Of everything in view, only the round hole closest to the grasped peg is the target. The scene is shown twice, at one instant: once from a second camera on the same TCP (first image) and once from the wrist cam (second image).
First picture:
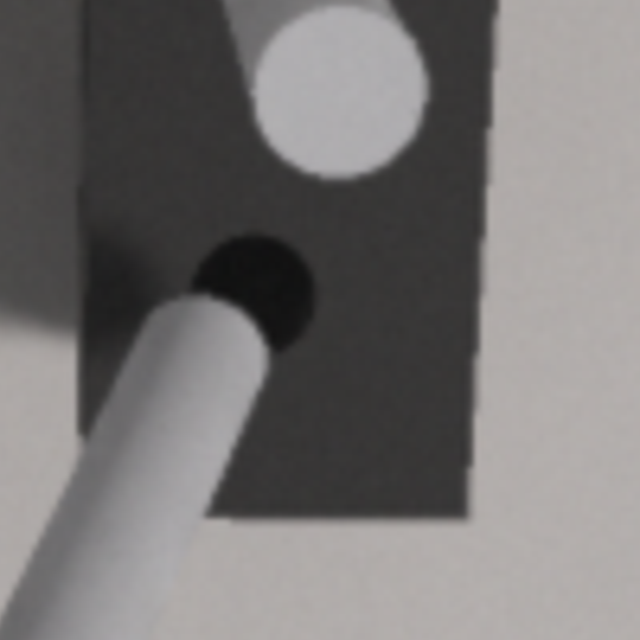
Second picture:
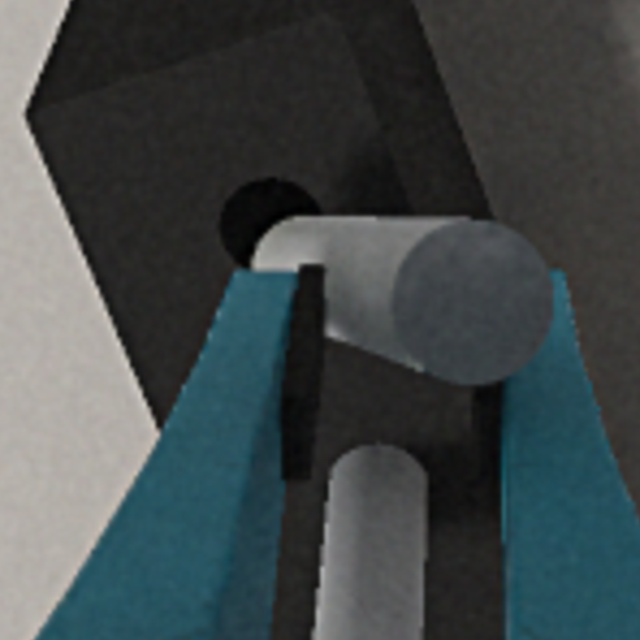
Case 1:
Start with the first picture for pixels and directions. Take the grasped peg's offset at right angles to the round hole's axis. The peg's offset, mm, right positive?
-3.3 mm
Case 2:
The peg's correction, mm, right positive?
3.3 mm
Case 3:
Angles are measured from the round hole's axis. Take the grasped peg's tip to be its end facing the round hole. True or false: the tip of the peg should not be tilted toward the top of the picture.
True
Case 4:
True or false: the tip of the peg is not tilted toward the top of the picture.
False
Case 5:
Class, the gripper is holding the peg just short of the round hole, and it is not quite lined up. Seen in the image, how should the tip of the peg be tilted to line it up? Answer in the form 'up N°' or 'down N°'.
down 17°
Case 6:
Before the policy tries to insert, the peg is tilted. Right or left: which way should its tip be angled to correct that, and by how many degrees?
Left, 16 degrees
